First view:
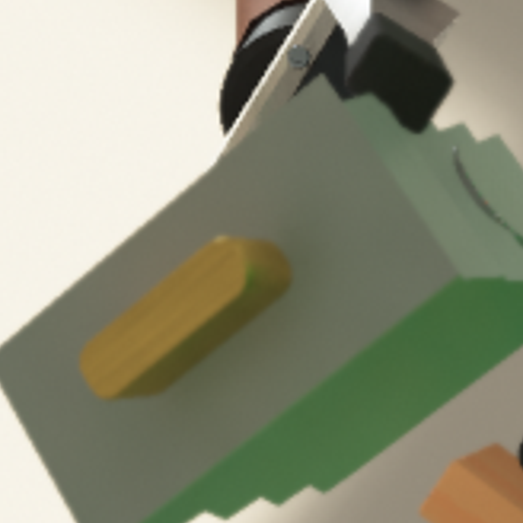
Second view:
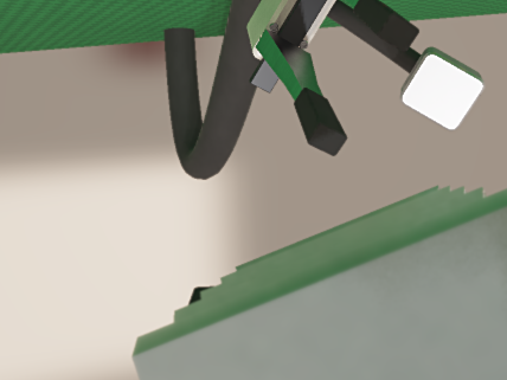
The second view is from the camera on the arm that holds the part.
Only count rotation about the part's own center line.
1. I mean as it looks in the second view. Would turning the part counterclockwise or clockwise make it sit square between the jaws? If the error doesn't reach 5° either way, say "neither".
clockwise

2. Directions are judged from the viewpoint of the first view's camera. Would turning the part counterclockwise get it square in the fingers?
yes
